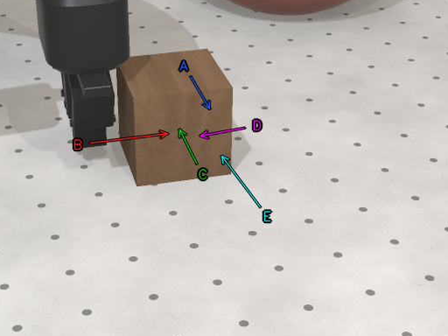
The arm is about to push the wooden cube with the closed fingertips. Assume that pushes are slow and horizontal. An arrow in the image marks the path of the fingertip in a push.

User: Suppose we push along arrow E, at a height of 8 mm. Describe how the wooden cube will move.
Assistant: It slides, and turns counterclockwise by about 40° (seen from above).
